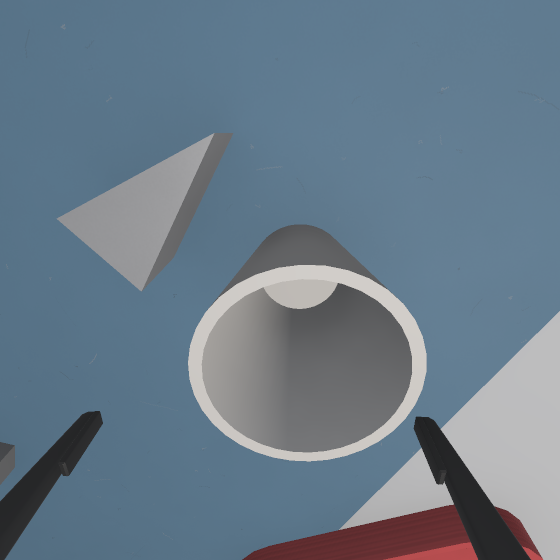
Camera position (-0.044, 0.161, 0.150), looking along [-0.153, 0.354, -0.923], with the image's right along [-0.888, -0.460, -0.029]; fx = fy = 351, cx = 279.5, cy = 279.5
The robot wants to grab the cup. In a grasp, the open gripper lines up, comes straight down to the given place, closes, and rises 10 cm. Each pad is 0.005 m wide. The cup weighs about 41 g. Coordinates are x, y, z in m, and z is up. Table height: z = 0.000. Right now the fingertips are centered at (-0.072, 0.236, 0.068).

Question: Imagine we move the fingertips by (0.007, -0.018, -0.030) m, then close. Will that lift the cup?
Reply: Yes

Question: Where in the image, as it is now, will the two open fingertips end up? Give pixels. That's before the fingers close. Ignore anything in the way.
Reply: (138, 312) and (399, 314)

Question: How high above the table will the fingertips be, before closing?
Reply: 0.038 m

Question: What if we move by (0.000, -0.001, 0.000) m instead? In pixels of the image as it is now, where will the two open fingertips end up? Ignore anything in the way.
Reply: (103, 413) and (416, 418)

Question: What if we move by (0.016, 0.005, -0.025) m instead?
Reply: (90, 359) and (346, 362)
